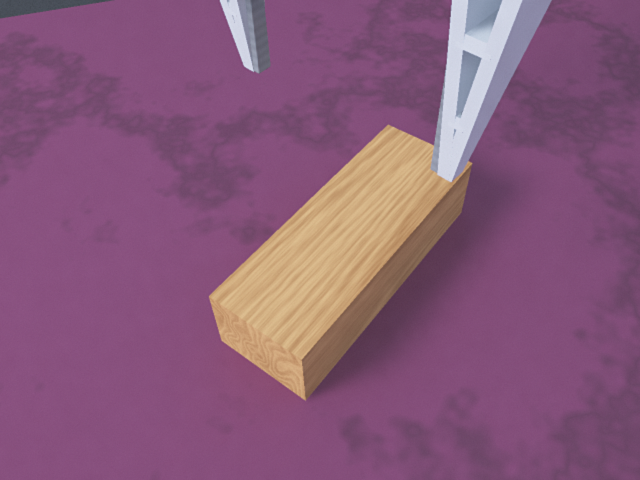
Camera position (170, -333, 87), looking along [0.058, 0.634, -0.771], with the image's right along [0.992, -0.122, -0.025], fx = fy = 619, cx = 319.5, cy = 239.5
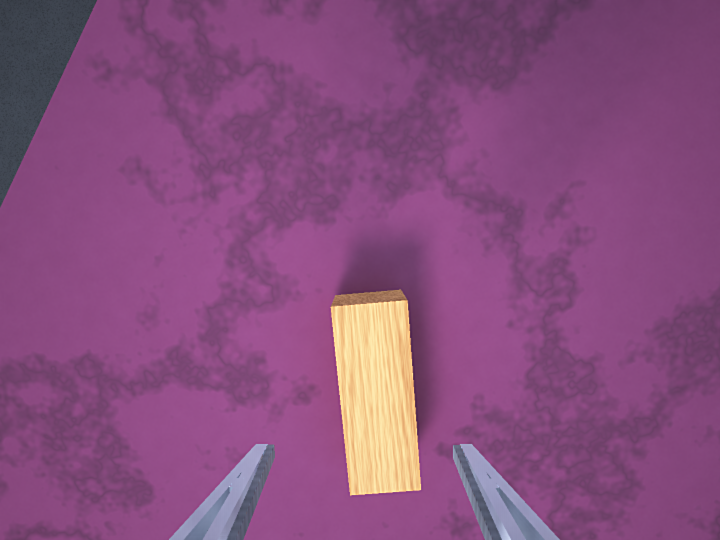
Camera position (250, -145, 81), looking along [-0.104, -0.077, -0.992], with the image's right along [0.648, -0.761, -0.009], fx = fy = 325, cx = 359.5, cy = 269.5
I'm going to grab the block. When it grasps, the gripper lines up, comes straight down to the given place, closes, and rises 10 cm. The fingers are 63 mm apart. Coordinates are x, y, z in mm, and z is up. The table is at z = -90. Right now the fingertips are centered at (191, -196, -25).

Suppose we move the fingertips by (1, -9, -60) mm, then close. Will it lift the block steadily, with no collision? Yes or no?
Yes
